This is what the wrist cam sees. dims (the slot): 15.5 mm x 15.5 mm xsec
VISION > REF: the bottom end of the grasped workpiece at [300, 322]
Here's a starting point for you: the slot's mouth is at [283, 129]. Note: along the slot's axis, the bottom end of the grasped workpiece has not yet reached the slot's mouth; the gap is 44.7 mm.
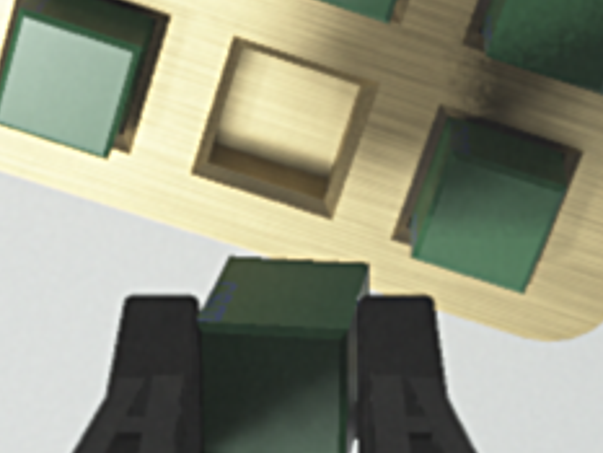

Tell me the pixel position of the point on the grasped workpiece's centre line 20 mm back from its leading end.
[271, 397]
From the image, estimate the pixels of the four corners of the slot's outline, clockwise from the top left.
[242, 51], [363, 91], [323, 205], [205, 167]
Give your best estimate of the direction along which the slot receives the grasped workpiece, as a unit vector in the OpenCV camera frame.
[0.05, -0.43, 0.90]
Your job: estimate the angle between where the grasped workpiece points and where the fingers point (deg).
8°
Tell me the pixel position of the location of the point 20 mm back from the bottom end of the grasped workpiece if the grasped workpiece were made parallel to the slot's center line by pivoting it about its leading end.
[288, 404]
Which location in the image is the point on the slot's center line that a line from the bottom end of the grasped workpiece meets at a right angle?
[256, 262]
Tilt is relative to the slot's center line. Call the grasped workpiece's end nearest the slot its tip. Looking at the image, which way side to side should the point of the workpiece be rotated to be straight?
Left
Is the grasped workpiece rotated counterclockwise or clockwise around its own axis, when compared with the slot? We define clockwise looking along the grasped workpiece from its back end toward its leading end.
Counterclockwise
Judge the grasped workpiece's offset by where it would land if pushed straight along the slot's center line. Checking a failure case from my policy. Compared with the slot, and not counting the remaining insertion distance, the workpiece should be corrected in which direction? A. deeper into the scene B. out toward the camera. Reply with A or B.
B
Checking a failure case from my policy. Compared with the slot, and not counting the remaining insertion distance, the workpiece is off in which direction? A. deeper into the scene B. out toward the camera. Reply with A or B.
A
